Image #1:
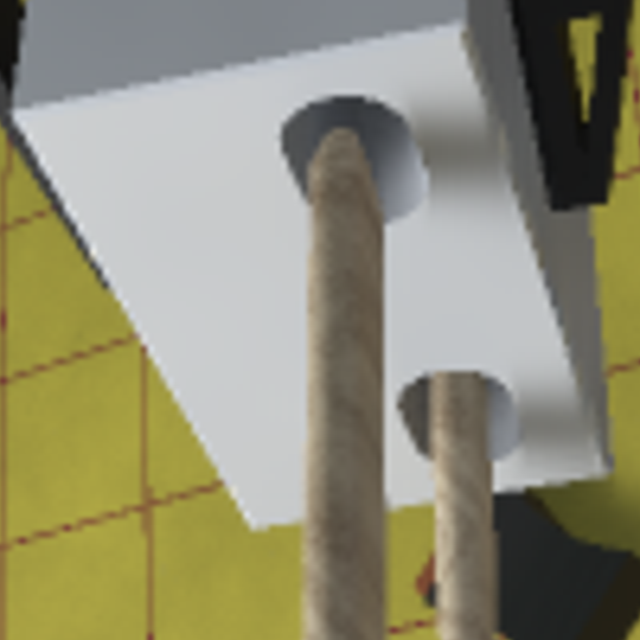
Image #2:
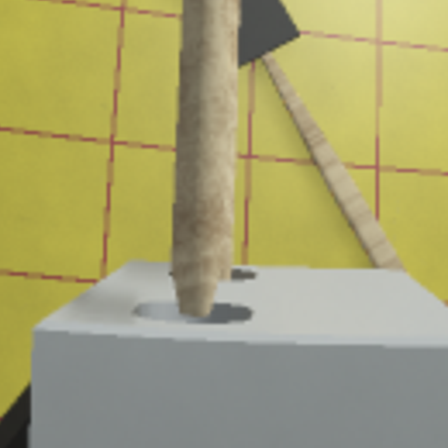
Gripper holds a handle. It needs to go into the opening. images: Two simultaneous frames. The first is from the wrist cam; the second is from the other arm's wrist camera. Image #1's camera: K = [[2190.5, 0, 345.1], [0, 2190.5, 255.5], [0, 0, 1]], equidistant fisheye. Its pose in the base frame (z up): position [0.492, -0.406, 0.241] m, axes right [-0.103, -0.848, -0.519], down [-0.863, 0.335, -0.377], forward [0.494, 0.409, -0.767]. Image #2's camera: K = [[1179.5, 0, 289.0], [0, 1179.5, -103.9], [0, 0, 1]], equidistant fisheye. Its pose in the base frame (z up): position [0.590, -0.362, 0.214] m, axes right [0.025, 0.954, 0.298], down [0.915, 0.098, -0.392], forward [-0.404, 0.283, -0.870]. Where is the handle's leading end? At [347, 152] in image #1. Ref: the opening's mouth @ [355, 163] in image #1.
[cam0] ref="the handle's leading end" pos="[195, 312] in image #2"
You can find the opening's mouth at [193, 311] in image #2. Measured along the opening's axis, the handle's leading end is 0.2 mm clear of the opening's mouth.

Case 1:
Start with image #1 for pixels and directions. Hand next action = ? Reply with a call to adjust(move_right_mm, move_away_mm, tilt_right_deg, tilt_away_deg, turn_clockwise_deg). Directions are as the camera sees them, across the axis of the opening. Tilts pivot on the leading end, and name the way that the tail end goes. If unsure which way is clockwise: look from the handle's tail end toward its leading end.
adjust(0.6, 1.5, 0, 0, 0)

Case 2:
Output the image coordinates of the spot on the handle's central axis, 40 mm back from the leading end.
[345, 593]

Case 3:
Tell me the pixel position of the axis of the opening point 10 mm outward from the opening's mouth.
[355, 261]

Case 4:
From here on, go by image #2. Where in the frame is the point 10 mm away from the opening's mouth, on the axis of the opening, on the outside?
[197, 200]

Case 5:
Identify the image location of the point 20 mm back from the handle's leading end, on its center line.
[204, 85]

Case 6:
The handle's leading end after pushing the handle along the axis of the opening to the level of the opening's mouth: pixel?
[195, 313]

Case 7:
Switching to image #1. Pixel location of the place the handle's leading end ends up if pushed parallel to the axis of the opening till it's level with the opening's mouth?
[347, 150]
